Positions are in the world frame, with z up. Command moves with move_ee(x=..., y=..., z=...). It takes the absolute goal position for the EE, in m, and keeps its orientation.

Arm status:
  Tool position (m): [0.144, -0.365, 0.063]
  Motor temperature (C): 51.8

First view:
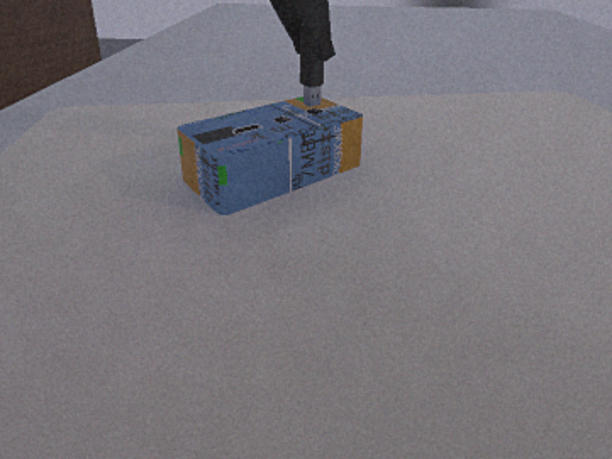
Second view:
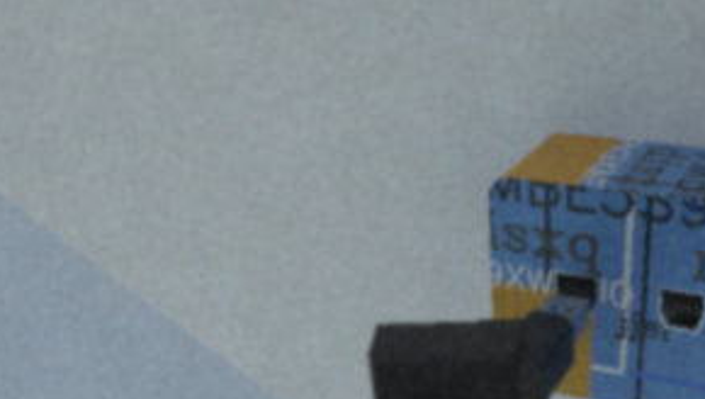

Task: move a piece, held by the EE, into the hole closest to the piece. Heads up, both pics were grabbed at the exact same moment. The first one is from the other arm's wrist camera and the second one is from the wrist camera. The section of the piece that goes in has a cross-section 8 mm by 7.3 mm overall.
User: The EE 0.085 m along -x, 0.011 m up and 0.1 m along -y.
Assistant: move_ee(x=0.059, y=-0.465, z=0.074)
